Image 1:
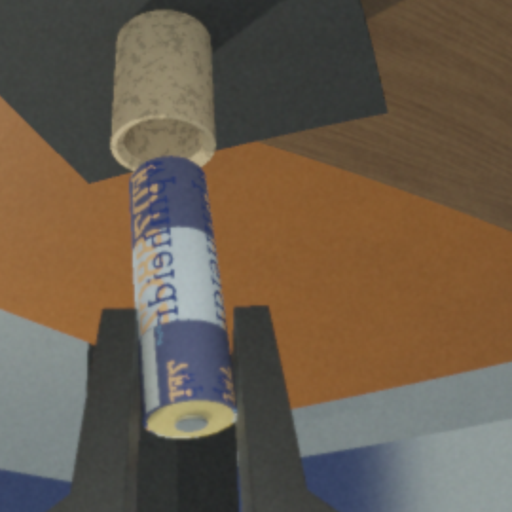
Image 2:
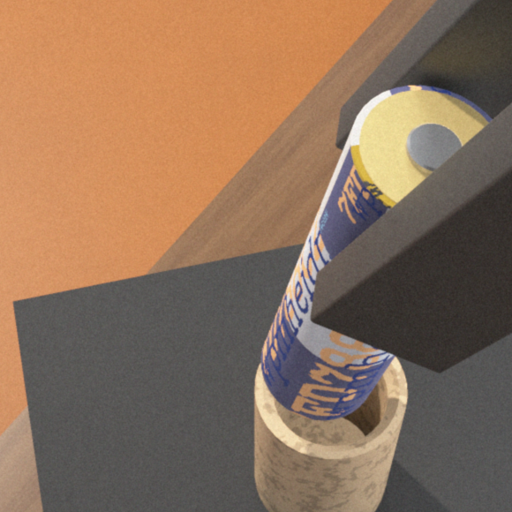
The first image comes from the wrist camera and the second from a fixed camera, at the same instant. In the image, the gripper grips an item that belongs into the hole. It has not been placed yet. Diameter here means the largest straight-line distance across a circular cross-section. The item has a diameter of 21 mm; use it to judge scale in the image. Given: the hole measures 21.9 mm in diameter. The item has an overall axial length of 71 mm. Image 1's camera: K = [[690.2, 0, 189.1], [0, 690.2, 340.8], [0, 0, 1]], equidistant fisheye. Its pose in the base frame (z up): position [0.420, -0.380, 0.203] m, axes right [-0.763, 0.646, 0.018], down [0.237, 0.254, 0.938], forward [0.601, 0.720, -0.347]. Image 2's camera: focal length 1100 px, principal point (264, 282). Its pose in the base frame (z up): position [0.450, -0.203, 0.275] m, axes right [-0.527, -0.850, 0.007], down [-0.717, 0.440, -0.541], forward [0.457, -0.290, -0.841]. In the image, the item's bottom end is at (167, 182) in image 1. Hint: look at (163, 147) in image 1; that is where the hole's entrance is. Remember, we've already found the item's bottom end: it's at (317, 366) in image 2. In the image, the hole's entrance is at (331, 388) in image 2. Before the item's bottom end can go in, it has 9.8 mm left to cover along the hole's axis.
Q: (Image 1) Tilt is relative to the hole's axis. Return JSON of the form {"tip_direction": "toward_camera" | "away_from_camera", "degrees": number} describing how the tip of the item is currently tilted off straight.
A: {"tip_direction": "away_from_camera", "degrees": 10}

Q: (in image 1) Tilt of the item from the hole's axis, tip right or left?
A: Left

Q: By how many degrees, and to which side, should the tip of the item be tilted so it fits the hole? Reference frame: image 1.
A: 4° to the right

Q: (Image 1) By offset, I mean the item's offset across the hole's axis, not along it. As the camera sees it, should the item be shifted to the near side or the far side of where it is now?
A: the near side
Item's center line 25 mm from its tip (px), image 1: (174, 254)
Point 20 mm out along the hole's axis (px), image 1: (163, 208)
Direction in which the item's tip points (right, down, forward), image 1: [-0.09, -0.86, 0.50]
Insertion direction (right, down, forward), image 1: [-0.02, -0.94, 0.35]
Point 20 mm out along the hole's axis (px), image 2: (337, 335)
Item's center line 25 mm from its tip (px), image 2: (349, 306)
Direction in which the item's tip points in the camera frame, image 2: [-0.16, 0.45, 0.88]
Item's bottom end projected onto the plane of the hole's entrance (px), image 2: (315, 391)
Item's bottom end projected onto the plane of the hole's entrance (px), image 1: (167, 153)

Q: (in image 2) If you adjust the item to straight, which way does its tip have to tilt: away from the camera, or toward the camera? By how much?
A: Toward the camera, 4 degrees

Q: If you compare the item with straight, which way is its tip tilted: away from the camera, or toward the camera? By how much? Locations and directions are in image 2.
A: Away from the camera, 4 degrees

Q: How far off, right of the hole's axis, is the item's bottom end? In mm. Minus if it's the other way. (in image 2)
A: -3

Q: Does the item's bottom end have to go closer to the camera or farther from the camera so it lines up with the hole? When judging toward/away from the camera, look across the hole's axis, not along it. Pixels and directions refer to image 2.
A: Farther
